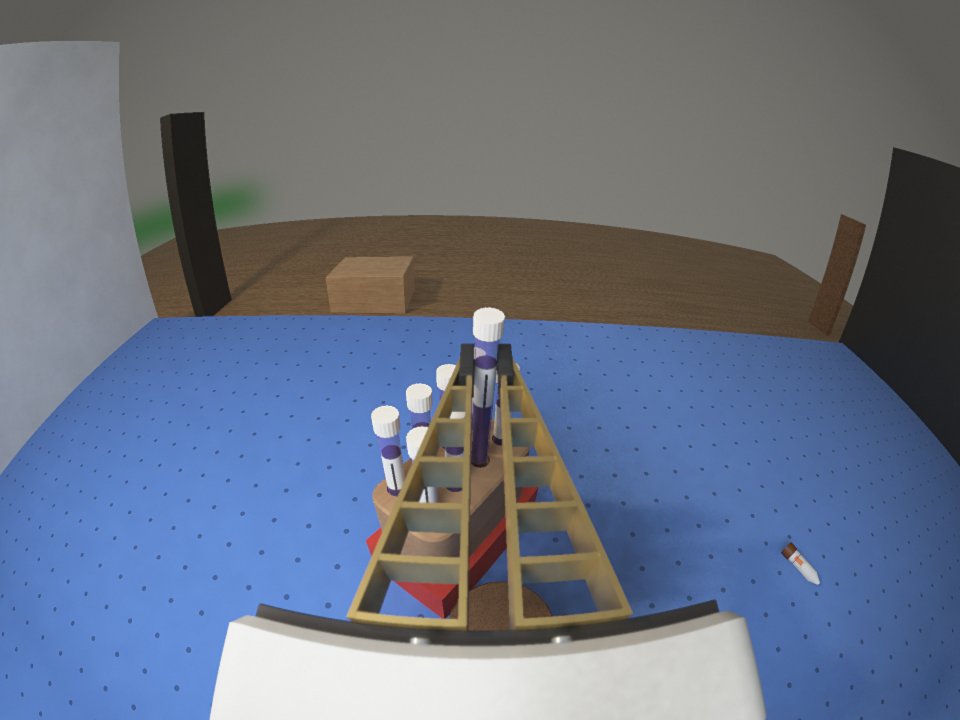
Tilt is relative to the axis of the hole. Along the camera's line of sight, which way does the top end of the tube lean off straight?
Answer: Toward the camera
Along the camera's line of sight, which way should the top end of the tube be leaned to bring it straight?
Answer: Away from the camera
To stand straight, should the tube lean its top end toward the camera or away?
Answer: away
